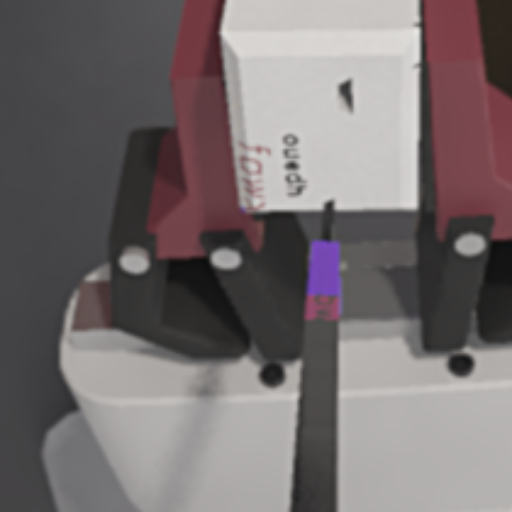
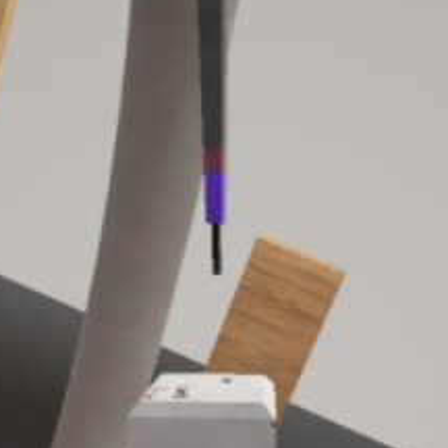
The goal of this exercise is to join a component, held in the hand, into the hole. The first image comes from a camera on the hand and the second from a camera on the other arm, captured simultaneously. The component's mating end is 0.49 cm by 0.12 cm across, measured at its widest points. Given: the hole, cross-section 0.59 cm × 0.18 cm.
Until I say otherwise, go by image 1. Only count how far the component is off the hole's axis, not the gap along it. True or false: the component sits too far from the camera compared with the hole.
True
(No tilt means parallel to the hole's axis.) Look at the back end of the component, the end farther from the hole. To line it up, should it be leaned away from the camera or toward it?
Away
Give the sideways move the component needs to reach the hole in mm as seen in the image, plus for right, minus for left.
+2 mm
